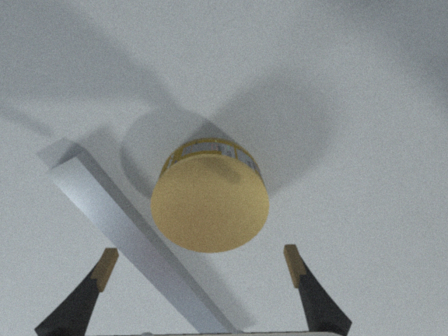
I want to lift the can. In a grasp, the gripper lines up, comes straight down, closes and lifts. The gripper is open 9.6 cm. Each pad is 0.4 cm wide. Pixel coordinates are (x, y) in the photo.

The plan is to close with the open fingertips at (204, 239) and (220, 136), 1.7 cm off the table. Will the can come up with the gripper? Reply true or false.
true
